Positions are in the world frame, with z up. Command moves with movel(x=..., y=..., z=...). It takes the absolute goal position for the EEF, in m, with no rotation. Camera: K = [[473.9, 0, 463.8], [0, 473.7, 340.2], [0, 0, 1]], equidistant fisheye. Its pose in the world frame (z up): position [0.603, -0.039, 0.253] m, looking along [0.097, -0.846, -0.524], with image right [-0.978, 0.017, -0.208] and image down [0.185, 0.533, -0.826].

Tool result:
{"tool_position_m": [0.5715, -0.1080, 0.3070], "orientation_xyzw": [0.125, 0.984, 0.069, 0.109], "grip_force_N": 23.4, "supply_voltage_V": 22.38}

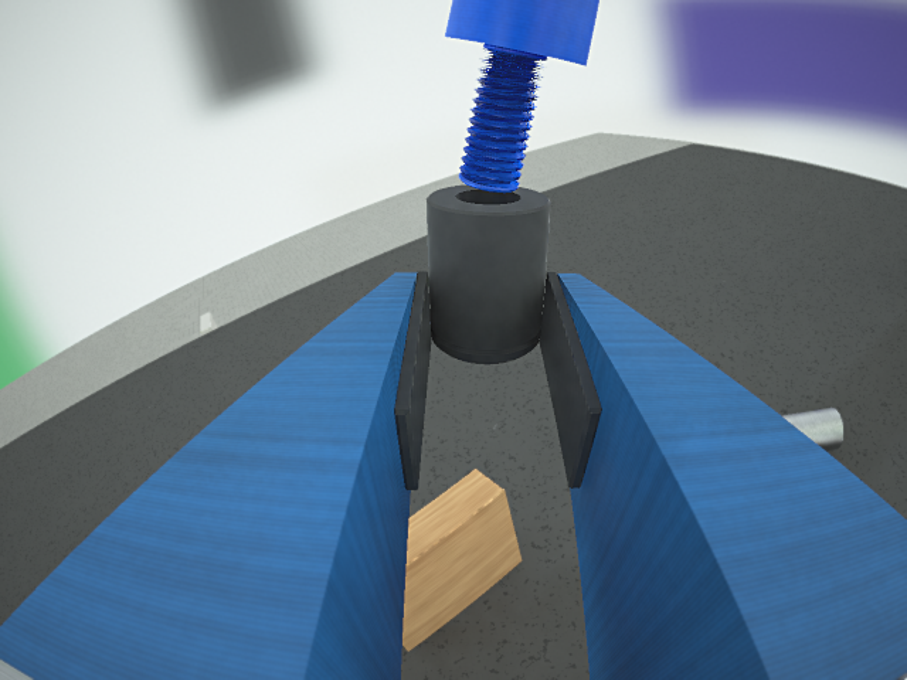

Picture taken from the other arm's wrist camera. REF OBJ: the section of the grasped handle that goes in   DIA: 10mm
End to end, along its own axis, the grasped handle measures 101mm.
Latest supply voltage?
22.38 V
